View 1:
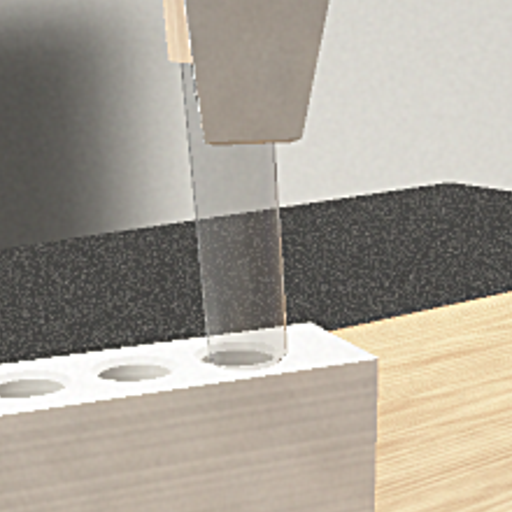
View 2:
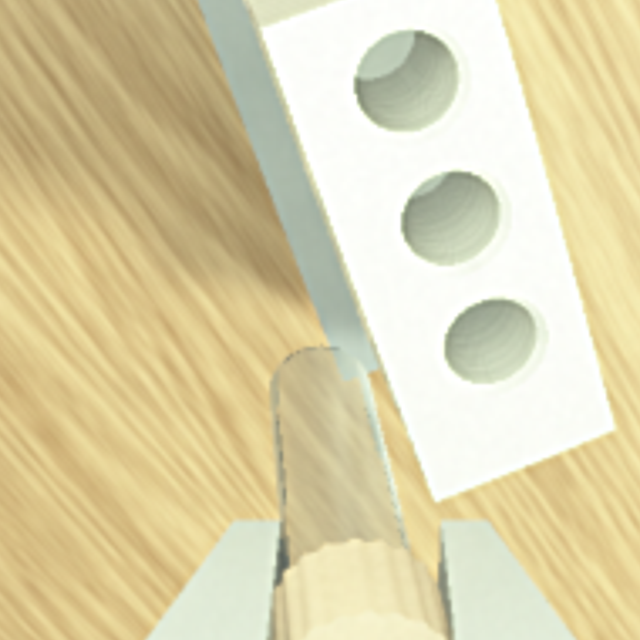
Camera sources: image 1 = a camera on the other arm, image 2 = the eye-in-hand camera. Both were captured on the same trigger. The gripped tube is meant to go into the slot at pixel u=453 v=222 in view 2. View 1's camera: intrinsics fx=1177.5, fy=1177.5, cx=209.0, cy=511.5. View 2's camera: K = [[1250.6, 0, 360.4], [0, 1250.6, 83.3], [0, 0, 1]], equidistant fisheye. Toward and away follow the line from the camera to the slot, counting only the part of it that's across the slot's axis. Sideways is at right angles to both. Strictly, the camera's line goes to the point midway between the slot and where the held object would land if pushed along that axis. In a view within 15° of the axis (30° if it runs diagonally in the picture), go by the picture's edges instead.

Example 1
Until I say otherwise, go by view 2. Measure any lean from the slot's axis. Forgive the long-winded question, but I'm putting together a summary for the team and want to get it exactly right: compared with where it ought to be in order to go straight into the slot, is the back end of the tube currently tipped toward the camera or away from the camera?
Toward
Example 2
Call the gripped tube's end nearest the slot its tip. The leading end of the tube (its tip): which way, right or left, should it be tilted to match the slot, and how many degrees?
Left, 3.1°
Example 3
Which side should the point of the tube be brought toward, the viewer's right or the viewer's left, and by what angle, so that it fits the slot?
The viewer's left, 3.1°
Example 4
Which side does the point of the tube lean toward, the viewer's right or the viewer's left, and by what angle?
The viewer's right, 3.1°
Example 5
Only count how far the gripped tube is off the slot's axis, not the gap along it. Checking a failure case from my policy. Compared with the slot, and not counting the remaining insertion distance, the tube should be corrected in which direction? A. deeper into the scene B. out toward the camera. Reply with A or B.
B
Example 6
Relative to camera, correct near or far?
Near
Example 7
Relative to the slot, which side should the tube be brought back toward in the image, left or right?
Right
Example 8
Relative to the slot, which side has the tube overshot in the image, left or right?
Left
